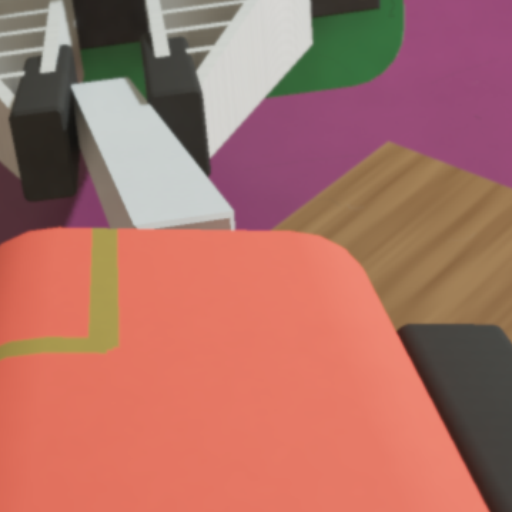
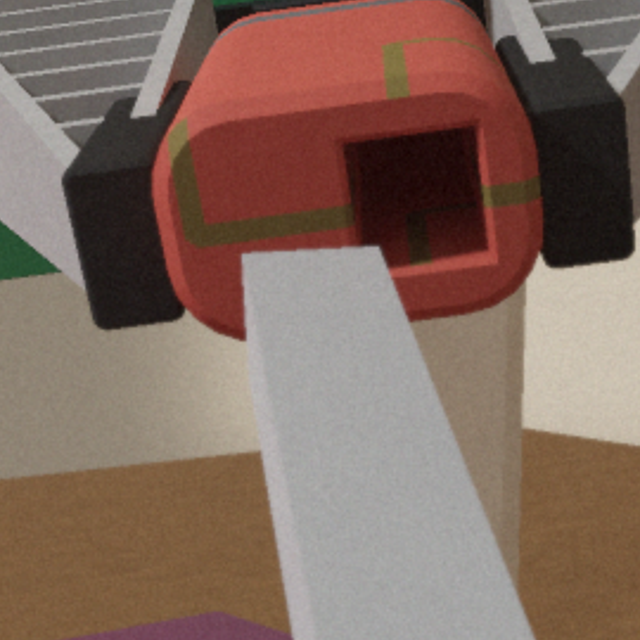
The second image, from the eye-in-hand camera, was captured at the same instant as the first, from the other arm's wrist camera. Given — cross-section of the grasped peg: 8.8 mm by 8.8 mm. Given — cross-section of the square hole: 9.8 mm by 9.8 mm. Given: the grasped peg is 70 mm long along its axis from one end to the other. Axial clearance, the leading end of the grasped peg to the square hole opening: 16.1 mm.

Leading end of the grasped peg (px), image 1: (189, 266)
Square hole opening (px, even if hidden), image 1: (98, 335)
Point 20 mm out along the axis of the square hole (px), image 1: (100, 224)
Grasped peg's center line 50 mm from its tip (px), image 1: (118, 139)
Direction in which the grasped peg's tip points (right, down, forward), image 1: [0.15, 0.35, -0.93]
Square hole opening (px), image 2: (417, 202)
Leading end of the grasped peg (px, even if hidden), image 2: (312, 311)
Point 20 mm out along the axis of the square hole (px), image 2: (427, 278)
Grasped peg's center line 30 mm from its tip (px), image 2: (373, 536)
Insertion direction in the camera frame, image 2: [-0.05, -0.43, 0.90]
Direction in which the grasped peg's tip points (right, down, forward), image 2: [-0.17, -0.50, 0.85]
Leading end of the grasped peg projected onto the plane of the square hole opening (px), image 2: (317, 246)
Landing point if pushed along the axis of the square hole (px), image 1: (204, 363)
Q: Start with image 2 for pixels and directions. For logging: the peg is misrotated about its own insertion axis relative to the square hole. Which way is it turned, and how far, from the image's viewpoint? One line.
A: clockwise 7 degrees
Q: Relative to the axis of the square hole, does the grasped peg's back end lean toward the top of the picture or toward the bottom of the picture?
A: Down
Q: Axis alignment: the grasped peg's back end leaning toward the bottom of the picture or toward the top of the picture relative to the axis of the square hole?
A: Down
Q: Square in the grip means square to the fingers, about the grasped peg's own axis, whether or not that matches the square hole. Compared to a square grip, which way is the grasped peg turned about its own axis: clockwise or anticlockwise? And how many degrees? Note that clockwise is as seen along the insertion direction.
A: Anticlockwise, 2 degrees
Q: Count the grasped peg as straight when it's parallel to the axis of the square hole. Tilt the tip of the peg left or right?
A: Right
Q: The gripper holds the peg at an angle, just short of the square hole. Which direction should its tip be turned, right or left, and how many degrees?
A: Right, 7 degrees
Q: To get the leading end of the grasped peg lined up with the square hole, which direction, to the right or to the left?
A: Right
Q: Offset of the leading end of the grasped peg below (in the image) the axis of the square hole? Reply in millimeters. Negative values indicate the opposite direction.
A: 3.2
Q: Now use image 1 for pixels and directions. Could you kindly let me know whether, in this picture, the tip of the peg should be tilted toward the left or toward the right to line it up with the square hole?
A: The tip should be tilted toward the left.
